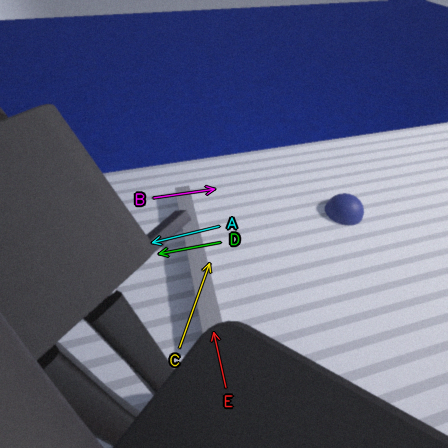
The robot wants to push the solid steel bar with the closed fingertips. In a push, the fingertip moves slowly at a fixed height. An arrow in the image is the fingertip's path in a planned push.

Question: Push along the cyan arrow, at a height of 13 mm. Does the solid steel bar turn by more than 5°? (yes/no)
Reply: yes
